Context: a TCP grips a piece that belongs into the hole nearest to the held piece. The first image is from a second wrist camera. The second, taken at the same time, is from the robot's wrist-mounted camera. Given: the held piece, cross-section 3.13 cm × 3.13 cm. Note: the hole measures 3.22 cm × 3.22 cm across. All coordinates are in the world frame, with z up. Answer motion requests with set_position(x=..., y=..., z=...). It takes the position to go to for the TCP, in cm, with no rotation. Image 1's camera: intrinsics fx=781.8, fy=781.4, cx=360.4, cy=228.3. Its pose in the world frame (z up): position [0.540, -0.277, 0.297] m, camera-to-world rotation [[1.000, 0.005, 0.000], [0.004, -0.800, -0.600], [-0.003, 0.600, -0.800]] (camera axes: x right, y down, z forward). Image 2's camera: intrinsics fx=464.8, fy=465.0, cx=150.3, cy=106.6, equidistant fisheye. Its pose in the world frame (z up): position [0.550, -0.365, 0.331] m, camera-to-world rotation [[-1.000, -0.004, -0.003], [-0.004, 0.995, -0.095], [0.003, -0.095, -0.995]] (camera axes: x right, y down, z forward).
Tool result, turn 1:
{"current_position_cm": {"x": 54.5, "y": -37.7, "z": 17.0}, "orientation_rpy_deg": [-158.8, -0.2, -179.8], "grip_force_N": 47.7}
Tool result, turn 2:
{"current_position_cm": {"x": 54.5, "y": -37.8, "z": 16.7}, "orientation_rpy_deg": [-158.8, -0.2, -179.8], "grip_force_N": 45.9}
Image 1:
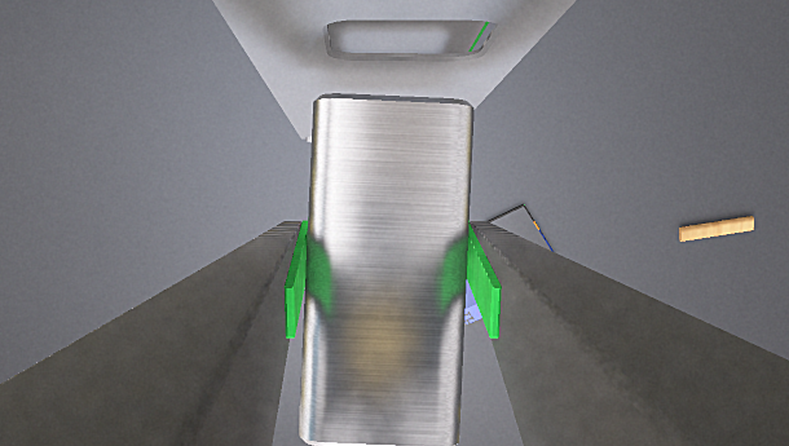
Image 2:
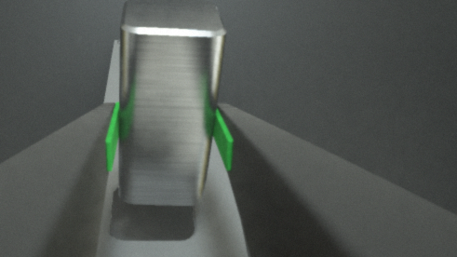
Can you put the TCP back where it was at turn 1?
set_position(x=54.5, y=-37.7, z=17.0)
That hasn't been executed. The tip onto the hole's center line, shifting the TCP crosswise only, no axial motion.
set_position(x=54.8, y=-37.6, z=17.0)
